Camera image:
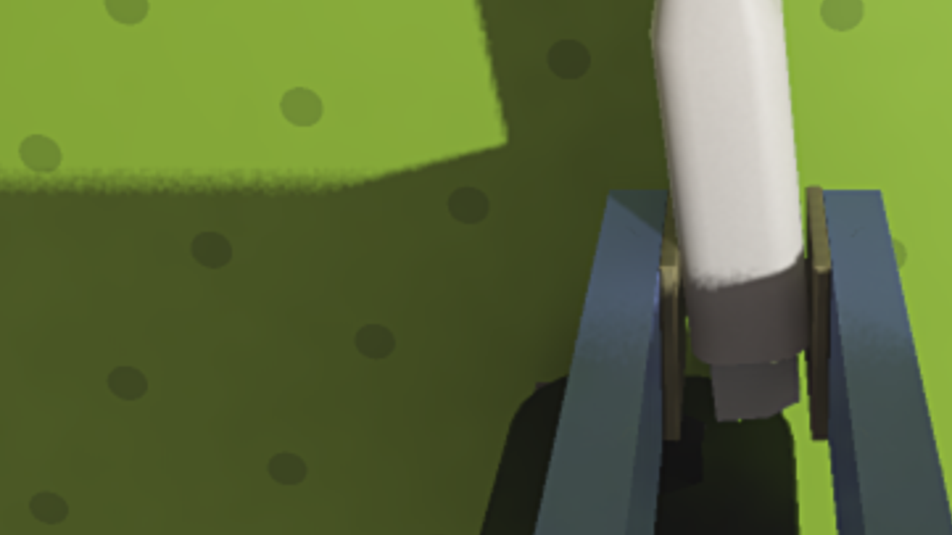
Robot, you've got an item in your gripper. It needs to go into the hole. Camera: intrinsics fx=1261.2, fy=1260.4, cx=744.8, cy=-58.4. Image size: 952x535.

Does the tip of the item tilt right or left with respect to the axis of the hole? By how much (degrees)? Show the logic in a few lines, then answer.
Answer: Tip at (758, 376)
30 mm back along its center line: (732, 135)
If it were straight, that would be at (782, 125)
The difference has a component of 50.1 px left
At about 9.8 px/mm, that's 50.1 / 9.8 = 5.1 mm
Its back end leans asin(5.1 / 30) = 10° that way, so its tip points right
=> Right, 10°
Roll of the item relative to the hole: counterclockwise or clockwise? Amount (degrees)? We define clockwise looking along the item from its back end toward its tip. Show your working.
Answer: Across its tip, its midline runs from (718, 379) to (799, 373)
Matched to the hole, that would run from (718, 379) to (799, 373)
So it's rolled about 0°
=> 0°
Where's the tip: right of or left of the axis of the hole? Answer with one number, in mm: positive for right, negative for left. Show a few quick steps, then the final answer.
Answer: Tip at (758, 376), hole at (661, 448)
Gap along the axis ≈ 9.3 mm
Pushed straight in, it lands at (751, 448)
Its miss has a component of 90.3 px right
Scale that way ≈ 9.0 px/mm
Offset = 90.3 / 9.0 = 10.0 mm
=> 10.0
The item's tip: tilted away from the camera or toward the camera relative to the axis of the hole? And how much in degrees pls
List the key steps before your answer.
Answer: If it were straight, the item would be seen about 55° from end-on
It's seen about 51° from end-on
Its back end leans 55 - 51 = 4° toward the camera, so its tip points away from the camera
=> Away, 4°
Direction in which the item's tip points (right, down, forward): [0.09, 0.93, 0.35]
